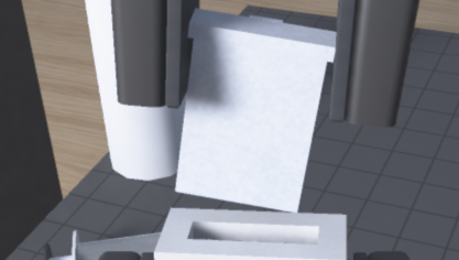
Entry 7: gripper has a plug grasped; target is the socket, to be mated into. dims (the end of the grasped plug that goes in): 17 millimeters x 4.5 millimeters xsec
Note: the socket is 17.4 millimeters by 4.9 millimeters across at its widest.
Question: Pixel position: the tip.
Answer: [237, 194]
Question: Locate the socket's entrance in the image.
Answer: [253, 232]
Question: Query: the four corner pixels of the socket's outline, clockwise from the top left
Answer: [192, 221], [318, 226], [317, 244], [187, 239]
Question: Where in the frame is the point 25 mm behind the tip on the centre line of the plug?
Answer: [263, 32]
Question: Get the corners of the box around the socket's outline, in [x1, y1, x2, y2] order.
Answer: [187, 221, 318, 244]
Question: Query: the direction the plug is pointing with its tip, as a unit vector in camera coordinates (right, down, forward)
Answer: [-0.14, 0.87, 0.47]
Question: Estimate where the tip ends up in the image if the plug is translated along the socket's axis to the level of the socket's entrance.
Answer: [237, 212]
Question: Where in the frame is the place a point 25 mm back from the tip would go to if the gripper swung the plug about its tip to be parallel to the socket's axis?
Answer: [235, 22]
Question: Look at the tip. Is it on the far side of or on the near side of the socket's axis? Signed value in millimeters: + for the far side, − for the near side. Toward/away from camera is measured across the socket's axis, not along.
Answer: +5.7
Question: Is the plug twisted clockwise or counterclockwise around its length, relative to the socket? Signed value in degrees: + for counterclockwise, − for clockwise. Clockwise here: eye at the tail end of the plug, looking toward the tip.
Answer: 0
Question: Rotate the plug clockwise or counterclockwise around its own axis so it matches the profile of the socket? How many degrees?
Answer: 0 degrees
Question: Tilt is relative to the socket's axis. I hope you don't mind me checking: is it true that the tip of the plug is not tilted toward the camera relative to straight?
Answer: Yes
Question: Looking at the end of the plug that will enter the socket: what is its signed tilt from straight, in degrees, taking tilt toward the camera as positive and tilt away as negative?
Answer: -7°
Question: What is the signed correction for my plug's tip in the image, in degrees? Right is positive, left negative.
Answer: 8°
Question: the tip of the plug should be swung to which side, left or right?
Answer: right
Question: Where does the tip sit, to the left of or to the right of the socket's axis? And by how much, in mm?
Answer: Left, 2.1 mm
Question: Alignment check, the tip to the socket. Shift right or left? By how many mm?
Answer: Right, 2.1 mm
